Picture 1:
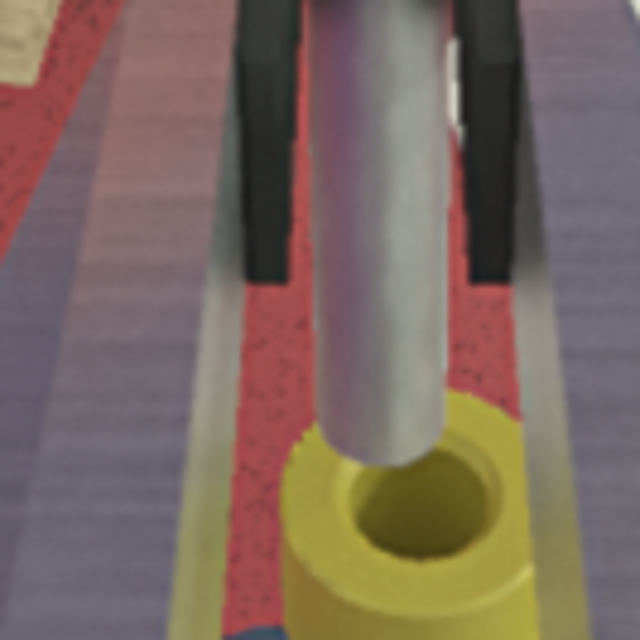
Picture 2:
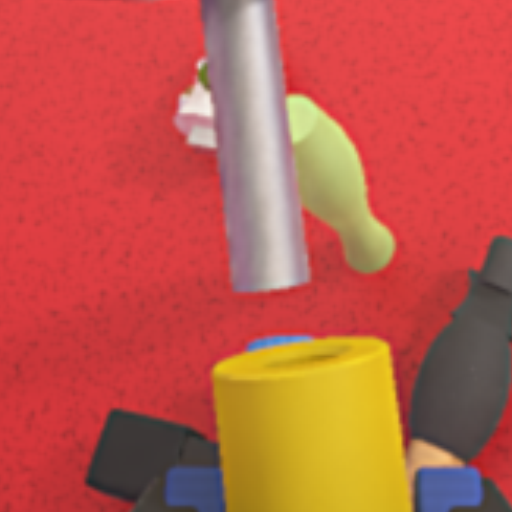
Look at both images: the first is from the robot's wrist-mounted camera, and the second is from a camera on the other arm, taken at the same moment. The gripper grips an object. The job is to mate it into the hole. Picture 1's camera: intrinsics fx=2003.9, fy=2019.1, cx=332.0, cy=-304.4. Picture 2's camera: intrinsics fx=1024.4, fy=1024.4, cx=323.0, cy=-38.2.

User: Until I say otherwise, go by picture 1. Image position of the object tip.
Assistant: (380, 414)

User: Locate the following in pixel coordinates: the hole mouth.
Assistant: (418, 491)

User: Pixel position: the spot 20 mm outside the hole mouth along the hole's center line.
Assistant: (421, 285)

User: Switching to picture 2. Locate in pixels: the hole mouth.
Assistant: (300, 354)

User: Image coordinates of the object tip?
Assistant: (271, 285)

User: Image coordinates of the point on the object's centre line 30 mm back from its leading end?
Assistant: (241, 34)

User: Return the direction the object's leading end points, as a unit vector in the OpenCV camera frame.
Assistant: [0.14, 0.97, -0.20]

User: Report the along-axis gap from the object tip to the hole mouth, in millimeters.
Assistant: 7.9 mm

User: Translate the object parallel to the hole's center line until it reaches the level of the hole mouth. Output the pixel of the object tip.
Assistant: (279, 355)

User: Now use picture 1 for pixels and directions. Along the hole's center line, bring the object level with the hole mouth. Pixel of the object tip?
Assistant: (380, 491)

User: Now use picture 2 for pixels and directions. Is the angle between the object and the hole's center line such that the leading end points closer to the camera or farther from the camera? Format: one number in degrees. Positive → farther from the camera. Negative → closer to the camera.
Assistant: 0

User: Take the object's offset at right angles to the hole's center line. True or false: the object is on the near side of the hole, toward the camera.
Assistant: False

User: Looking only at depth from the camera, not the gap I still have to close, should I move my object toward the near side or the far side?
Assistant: Toward the near side.
